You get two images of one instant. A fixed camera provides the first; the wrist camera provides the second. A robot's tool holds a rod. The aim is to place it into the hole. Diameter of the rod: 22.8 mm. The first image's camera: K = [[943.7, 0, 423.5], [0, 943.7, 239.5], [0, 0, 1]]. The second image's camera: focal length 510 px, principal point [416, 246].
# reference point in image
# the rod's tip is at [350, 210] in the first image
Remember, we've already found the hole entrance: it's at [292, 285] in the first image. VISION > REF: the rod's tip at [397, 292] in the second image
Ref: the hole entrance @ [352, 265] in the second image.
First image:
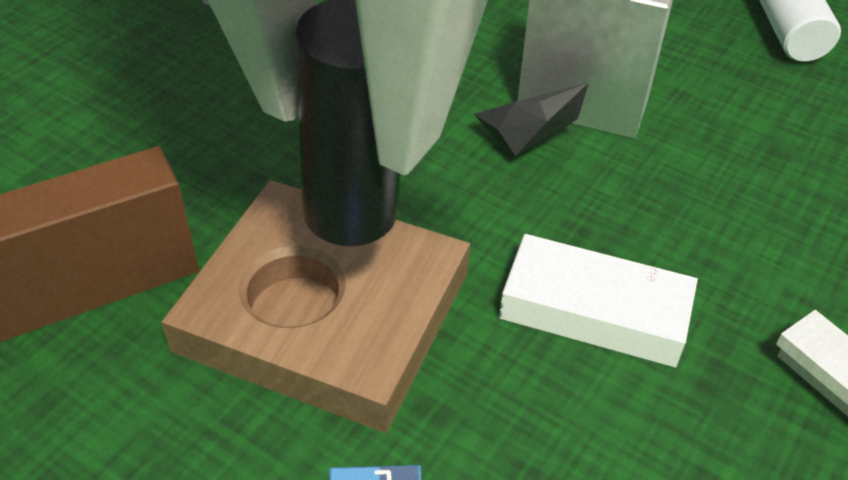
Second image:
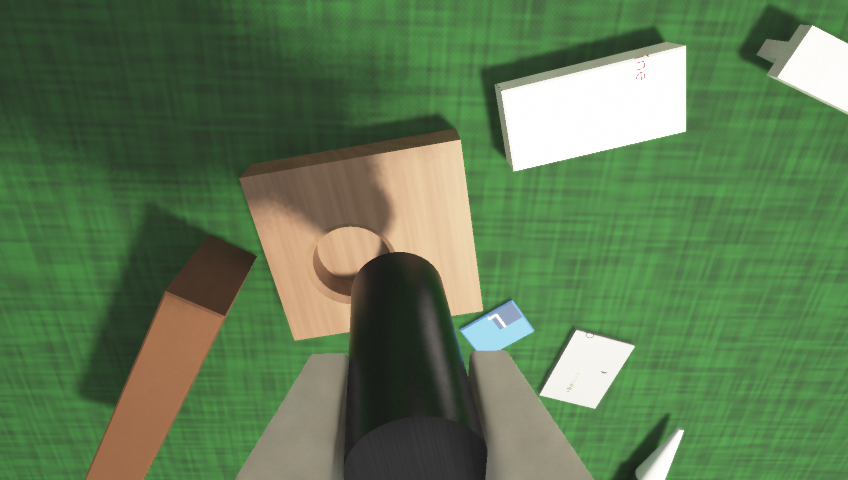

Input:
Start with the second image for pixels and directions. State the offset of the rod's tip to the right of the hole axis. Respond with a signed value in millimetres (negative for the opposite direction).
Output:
13.1
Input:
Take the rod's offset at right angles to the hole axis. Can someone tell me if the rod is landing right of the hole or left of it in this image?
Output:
It's landing right of it.
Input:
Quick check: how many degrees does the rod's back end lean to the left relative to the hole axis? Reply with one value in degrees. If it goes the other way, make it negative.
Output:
-4
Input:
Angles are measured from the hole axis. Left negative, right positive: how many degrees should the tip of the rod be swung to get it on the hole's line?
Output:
4°
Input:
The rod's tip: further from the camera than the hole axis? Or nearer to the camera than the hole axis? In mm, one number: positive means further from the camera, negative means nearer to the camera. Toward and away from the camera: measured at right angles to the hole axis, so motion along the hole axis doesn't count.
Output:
-9.8
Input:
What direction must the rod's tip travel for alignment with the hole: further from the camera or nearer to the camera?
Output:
Further
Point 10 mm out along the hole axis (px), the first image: [289, 260]
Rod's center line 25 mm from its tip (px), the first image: [351, 133]
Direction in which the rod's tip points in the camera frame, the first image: [-0.07, 0.65, 0.76]
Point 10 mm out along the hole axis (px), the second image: [349, 282]
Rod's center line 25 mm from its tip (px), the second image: [404, 357]
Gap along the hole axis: 29.5 mm
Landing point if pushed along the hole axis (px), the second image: [397, 240]
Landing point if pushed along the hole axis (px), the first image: [354, 288]
